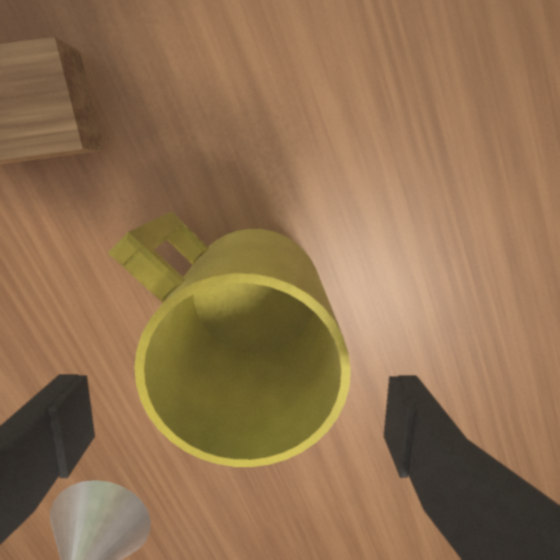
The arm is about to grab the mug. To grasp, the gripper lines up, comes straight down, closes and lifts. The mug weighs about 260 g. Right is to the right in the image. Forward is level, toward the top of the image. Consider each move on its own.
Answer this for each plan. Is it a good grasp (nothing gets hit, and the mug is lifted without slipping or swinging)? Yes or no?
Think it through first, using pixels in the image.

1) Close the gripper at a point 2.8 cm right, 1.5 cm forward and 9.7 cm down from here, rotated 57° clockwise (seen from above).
Open fingertips: (261, 202) and (350, 341)
Their height above the table: 3.6 cm
Way in: clear.
The fingers overlap it by 6.6 cm from their tips.
They meet a corner or a slope.
That's too steep for friction to hold.
Answer: No

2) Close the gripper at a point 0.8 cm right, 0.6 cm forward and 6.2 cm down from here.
Open fingertips: (167, 314) and (367, 315)
Their height above the table: 7.1 cm
Way in: a finger hits the mug at (144, 367).
Answer: No

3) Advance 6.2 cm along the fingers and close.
Open fingertips: (151, 326) and (349, 327)
Their height above the table: 7.1 cm
Way in: clear.
The fingers overlap it by 3.1 cm from their tips.
Width at the pads: 8.1 cm
Once gripped, the pads press on it head-on.
Weight: about 260 g
Center of mass: (243, 312), 0.5 cm horizontally from the middle of where it's gripped
The pads can hold that.
Answer: Yes
